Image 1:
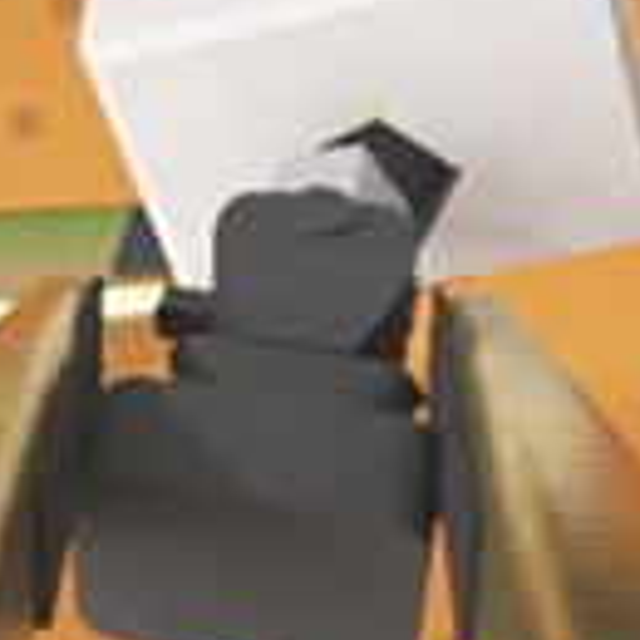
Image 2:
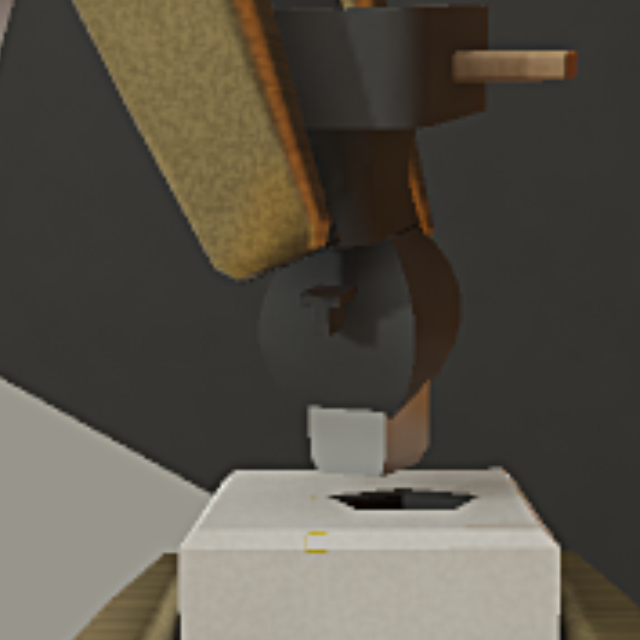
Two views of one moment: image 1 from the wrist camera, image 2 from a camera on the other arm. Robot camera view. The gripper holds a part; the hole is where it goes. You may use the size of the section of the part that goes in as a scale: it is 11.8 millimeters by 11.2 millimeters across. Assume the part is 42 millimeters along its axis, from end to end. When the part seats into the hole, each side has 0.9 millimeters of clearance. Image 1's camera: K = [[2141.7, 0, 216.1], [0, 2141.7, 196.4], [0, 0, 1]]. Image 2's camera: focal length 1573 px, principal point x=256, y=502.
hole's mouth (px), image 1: x=371, y=190
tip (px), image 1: x=339, y=188
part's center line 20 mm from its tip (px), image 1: x=298, y=358
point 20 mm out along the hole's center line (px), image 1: x=374, y=351
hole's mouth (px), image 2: x=404, y=499
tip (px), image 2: x=364, y=462
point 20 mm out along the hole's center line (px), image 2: x=404, y=293
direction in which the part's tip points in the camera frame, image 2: [0.03, 0.95, 0.30]
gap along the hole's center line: 0.004 m
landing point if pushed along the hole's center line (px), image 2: x=364, y=502
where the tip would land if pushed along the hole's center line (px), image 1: x=339, y=160
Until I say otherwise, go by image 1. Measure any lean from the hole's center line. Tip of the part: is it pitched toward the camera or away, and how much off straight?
Toward, 2°
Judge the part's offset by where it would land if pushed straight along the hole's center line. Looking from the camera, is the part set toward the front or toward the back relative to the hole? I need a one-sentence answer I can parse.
It is set toward the front.
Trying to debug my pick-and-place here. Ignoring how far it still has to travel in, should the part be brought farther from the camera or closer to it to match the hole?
Farther
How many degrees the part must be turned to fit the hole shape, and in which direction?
18° counterclockwise
